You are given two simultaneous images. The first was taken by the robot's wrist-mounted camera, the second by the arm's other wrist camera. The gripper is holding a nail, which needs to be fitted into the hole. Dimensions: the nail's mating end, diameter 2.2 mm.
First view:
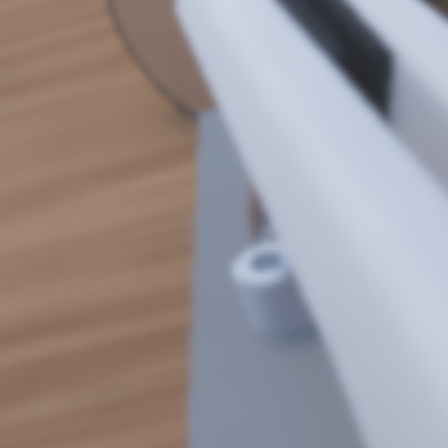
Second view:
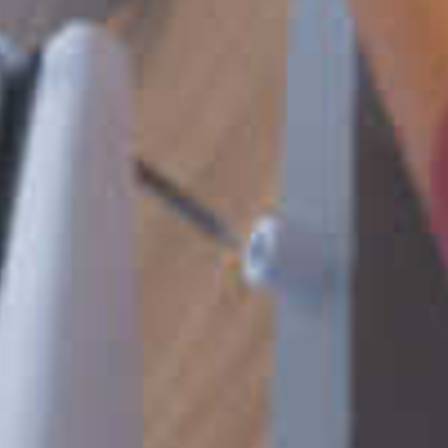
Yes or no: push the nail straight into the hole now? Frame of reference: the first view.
No. Swing the nail's tail end 21.8° left and 2.6° closer to the camera, pivoting on its tip. Then slide it straight in.
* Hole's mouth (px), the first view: (266, 261)
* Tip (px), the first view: (255, 246)
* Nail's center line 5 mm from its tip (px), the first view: (260, 198)
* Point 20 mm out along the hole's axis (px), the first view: (201, 79)
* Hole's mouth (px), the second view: (257, 249)
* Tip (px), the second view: (239, 247)
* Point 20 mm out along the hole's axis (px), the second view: (61, 189)
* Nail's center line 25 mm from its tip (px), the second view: (45, 99)
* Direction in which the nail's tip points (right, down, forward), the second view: [0.71, 0.62, 0.33]
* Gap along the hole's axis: 1.7 mm
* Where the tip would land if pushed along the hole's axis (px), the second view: (255, 252)
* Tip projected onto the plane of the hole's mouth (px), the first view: (261, 262)

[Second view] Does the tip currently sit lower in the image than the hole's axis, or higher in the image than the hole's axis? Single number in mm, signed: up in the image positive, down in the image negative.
-0.3

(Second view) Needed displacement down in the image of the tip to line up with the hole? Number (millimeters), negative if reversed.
-0.3
